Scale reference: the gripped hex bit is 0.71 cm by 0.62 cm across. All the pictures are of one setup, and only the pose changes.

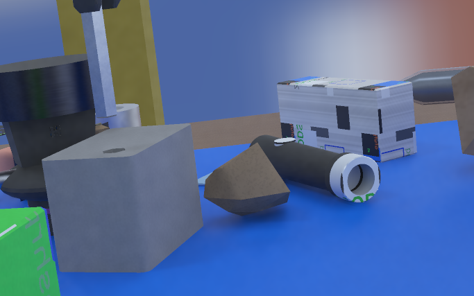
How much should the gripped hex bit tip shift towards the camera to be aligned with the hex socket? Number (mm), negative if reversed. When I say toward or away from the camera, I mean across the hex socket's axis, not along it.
-1
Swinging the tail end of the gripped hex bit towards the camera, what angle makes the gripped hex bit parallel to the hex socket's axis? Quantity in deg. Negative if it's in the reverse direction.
0
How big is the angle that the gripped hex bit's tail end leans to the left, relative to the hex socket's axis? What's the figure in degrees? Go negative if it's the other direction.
0
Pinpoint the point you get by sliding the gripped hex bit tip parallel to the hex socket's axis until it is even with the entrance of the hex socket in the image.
(111, 151)
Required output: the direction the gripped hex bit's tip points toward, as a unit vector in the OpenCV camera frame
[0.13, 0.97, 0.22]

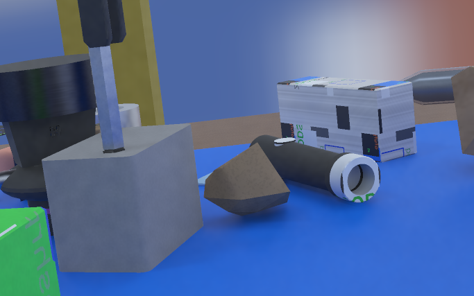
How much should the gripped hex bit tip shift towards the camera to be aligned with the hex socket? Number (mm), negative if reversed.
0
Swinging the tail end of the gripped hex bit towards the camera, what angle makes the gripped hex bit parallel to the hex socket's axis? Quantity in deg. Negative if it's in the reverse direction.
0
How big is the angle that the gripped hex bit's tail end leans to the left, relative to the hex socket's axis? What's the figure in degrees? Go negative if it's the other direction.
0
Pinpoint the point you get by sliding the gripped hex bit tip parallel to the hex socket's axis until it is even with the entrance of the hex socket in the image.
(113, 150)
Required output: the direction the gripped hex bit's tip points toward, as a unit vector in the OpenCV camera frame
[0.13, 0.97, 0.22]

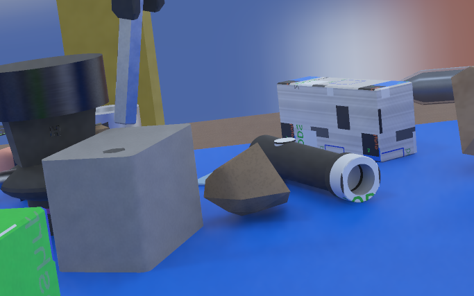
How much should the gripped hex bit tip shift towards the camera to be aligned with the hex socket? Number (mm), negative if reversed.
-10
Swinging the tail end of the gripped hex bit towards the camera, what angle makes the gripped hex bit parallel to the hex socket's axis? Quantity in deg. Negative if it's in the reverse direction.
-1
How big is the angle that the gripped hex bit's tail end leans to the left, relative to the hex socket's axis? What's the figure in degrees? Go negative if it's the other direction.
-11
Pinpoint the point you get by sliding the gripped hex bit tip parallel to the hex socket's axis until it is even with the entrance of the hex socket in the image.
(129, 154)
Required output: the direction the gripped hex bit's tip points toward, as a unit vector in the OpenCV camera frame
[-0.06, 0.97, 0.23]

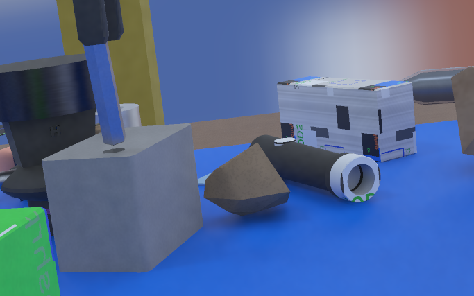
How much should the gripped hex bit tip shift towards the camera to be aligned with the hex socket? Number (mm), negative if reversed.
-3
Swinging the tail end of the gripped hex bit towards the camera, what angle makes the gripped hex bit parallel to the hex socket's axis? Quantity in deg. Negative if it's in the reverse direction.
-16
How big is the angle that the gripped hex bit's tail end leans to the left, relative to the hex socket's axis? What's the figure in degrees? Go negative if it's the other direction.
3
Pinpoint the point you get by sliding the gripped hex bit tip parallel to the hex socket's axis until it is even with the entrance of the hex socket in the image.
(116, 152)
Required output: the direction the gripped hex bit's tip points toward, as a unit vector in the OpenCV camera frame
[0.16, 0.86, 0.48]

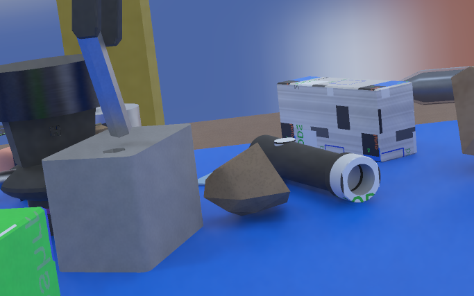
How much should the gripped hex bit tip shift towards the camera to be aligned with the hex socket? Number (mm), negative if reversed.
8
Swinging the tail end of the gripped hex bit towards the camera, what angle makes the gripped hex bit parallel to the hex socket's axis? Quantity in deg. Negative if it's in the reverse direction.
-19
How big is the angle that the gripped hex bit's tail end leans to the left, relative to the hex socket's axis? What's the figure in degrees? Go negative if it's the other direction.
9
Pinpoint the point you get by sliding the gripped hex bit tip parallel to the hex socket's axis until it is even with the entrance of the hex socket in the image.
(123, 144)
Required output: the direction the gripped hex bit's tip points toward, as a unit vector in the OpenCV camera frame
[0.26, 0.81, 0.53]

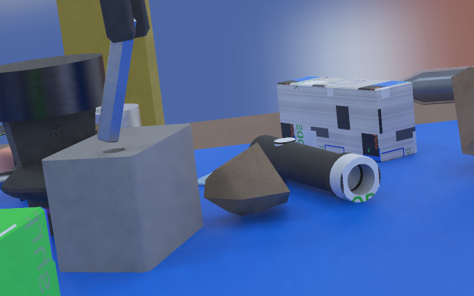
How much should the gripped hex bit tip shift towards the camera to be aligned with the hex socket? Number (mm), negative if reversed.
-1
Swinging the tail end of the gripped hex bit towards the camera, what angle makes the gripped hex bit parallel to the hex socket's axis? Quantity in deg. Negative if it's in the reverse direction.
-8
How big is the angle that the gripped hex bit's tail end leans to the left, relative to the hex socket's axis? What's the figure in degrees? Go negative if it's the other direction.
-16
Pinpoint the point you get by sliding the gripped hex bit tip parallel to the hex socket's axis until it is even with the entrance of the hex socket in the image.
(109, 151)
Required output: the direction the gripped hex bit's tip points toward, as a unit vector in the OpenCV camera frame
[-0.15, 0.93, 0.33]

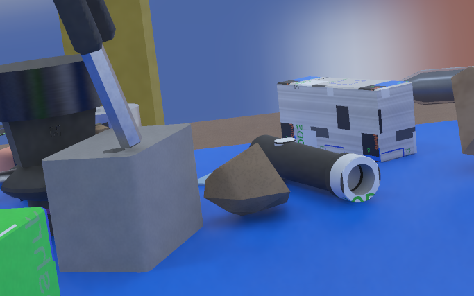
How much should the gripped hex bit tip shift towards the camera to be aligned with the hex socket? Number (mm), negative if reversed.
-3
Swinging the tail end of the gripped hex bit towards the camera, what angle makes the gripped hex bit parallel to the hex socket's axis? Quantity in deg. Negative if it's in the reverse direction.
-7
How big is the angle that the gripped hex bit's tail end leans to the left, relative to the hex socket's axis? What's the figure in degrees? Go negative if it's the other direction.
15
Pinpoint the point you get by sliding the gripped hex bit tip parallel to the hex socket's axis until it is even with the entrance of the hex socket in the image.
(133, 149)
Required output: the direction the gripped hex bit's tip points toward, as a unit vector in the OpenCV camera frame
[0.37, 0.87, 0.33]
